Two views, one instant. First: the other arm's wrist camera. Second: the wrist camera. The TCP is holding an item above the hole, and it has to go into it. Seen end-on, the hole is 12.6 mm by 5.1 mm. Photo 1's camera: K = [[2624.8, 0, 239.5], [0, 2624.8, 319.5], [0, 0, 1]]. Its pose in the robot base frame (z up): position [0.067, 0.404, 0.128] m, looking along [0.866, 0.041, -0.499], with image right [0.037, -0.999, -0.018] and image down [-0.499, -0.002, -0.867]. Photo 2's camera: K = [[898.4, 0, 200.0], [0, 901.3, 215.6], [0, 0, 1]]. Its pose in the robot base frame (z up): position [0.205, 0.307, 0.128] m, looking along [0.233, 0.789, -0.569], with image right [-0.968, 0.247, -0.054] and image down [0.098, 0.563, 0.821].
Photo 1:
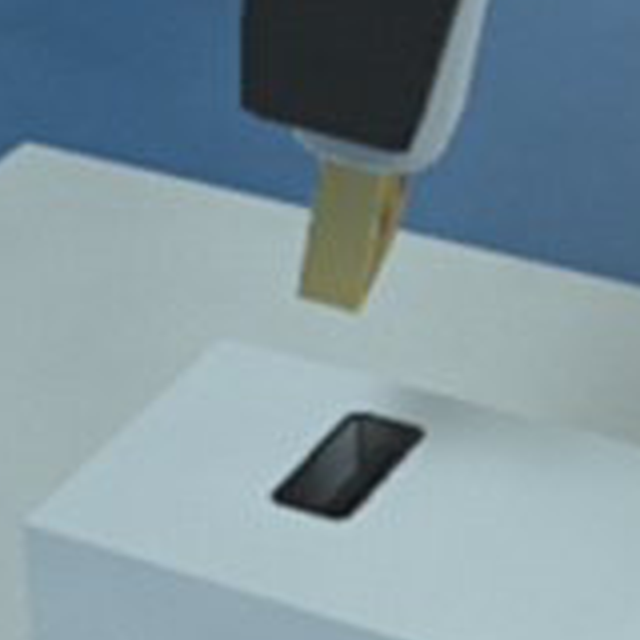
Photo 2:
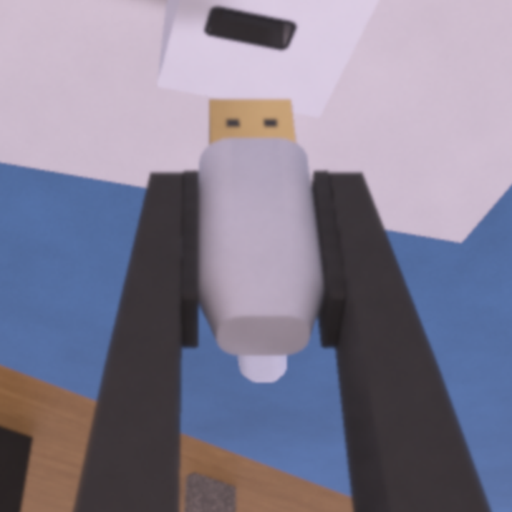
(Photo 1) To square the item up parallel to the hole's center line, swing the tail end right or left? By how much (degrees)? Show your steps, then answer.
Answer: Leading end at (348, 262)
10 mm back along its center line: (371, 140)
If it were straight, that would be at (349, 132)
The difference has a component of 22.7 px right
At about 14.87 px/mm, that's 22.7 / 14.87 = 1.5 mm
Its tail end leans asin(1.5 / 10) = 9° that way, so its leading end points left
=> left, 9 degrees
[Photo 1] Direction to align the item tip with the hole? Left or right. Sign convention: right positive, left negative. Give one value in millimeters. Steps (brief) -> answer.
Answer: Leading end at (348, 262), hole at (349, 464)
Gap along the axis ≈ 16.9 mm
Pushed straight in, it lands at (348, 466)
Its miss has a component of 0.9 px left
Scale that way ≈ 13.78 px/mm
Offset = 0.9 / 13.78 = 0.1 mm
=> +0.1
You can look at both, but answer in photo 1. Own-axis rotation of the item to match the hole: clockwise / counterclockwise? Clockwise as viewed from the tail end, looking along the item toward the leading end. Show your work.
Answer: Across its leading end, its midline runs from (317, 253) to (379, 271)
Matched to the hole, that would run from (320, 250) to (377, 274)
So it's rolled about 13° counterclockwise
=> clockwise
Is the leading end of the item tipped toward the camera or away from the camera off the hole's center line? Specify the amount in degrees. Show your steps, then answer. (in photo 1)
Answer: If it were straight, the item would be seen about 61° from end-on
It's seen about 56° from end-on
Its tail end leans 61 - 56 = 5° toward the camera, so its leading end points away from the camera
=> away, 5 degrees
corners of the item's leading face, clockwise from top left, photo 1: (339, 211), (399, 227), (358, 316), (294, 299)
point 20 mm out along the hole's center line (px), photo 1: (349, 221)
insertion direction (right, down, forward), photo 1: [0.02, 0.87, 0.50]
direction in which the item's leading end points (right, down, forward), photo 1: [-0.13, 0.81, 0.58]
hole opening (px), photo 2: (250, 28)
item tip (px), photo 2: (249, 109)
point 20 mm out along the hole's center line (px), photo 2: (247, 125)
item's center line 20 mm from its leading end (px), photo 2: (255, 206)
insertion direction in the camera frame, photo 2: [0.05, -0.82, 0.57]
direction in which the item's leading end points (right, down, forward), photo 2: [0.00, -0.71, 0.70]
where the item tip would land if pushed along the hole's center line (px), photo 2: (252, 28)
